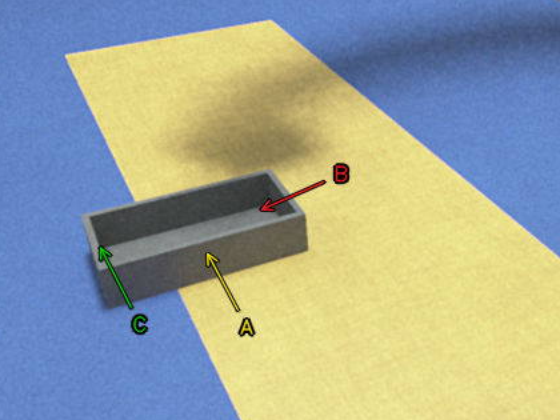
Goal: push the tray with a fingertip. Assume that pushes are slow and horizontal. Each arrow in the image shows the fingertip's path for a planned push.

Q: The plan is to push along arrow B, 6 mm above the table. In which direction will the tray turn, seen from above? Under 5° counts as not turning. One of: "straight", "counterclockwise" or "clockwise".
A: straight
